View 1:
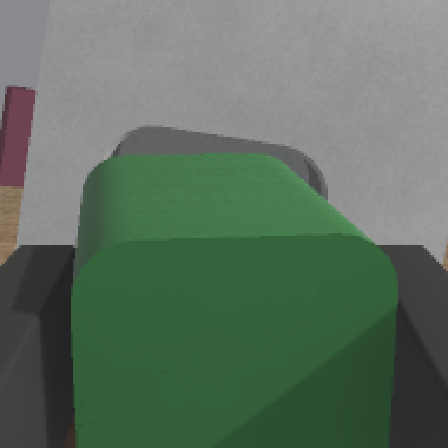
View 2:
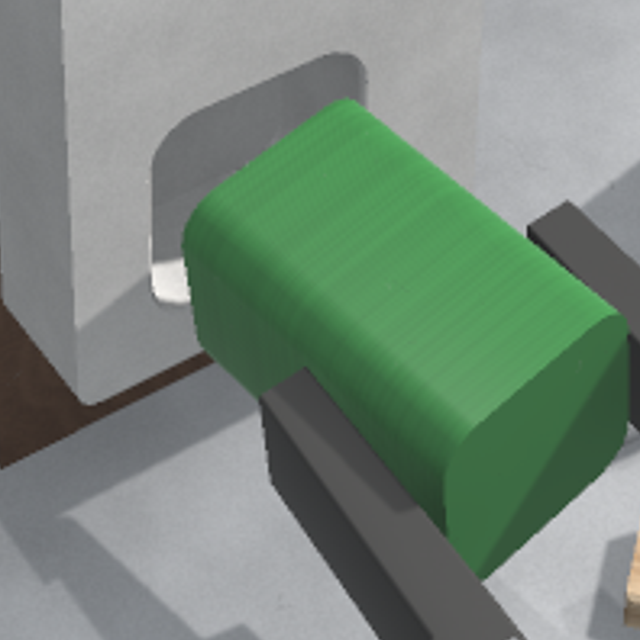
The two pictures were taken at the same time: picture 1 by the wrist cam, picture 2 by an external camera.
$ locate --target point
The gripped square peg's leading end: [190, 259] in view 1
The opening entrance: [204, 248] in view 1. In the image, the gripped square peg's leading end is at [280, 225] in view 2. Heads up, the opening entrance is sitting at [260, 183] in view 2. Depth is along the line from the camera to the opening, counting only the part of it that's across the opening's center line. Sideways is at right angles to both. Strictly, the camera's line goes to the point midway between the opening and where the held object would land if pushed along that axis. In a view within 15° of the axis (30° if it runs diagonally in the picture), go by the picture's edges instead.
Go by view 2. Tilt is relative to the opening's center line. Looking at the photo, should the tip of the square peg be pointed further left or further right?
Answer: It should be pointed further right.

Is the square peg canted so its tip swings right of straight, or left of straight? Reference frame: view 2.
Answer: Left

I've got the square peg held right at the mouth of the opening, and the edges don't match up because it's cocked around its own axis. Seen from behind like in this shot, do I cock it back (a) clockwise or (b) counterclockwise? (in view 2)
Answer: a

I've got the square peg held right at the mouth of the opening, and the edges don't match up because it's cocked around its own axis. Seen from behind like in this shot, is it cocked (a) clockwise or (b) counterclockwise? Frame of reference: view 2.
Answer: b

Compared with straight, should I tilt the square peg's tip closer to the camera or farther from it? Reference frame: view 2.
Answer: Farther from the camera.

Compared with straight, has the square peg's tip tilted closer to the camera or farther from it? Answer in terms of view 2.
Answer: Closer to the camera.

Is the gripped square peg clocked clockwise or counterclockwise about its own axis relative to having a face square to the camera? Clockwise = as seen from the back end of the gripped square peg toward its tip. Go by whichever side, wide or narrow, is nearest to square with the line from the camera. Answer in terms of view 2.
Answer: clockwise

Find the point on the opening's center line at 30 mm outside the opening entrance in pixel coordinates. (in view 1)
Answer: [203, 285]

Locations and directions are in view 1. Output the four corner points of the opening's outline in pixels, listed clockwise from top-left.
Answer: [111, 123], [330, 157], [294, 366], [82, 334]

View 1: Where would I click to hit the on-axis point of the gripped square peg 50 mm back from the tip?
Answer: [227, 364]

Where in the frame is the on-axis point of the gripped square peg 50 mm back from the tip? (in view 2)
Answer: [496, 413]

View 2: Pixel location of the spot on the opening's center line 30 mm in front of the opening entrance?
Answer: [365, 292]

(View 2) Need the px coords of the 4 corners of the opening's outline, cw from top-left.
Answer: [151, 135], [364, 40], [359, 227], [155, 327]

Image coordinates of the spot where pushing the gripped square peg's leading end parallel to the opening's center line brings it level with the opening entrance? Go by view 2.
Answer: [248, 191]

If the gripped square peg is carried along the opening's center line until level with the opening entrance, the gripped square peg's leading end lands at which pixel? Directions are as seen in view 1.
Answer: [191, 249]

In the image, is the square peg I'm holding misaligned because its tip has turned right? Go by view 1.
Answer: No

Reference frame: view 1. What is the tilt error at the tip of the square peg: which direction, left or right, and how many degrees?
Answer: Left, 6°
